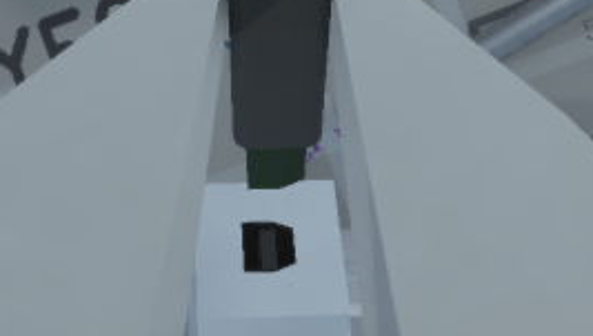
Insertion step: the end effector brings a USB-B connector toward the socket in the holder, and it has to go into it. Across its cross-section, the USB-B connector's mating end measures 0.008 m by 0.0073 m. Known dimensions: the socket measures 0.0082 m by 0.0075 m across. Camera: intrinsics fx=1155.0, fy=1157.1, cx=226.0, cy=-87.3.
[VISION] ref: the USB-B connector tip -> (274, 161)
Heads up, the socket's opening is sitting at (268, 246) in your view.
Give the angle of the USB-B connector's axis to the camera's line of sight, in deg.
31°

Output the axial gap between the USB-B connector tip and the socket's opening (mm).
23.8 mm

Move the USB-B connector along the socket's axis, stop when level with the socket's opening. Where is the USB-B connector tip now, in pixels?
(270, 261)

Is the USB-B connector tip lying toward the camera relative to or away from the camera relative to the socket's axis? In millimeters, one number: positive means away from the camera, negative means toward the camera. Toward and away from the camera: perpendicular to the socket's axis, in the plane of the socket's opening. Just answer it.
-2.4

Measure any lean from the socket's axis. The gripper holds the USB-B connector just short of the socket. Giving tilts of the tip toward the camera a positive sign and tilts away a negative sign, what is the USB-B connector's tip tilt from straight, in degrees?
-5°
